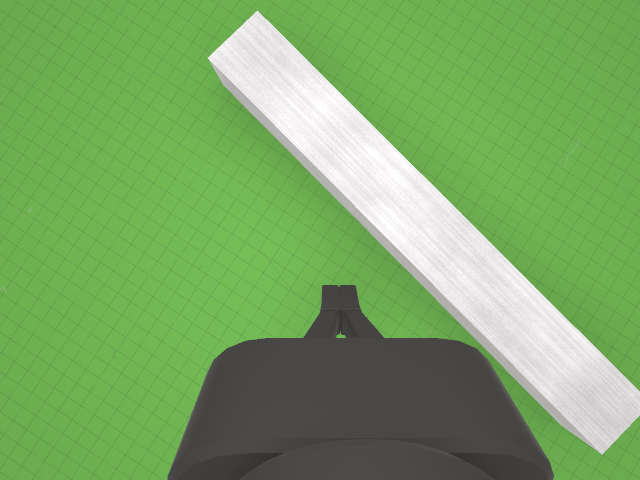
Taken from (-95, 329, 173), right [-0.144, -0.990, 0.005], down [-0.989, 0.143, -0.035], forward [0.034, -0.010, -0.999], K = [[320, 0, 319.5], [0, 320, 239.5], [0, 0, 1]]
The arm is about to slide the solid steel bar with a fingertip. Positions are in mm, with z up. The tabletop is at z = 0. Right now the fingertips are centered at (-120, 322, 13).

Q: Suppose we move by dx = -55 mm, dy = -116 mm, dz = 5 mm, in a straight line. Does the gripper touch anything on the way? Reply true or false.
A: true
